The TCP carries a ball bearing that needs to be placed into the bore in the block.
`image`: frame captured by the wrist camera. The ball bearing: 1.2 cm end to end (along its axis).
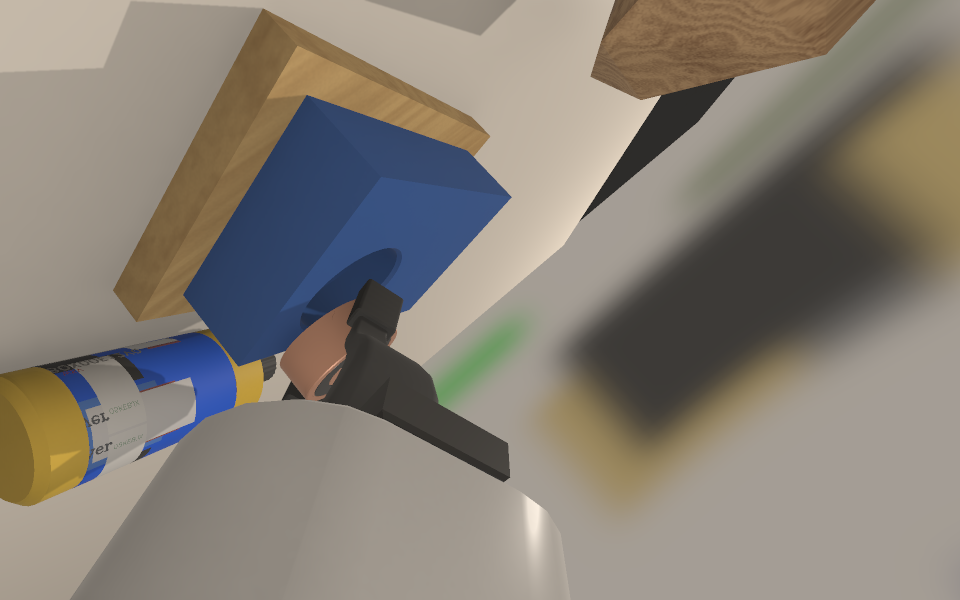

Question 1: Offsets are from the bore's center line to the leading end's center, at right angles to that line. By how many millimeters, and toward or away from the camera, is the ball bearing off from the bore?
10.5 mm away from the camera.
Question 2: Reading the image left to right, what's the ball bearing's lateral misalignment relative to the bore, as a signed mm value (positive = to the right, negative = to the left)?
-13.2 mm
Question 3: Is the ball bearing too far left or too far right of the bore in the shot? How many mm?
Left, 13.2 mm
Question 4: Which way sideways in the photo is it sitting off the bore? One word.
left
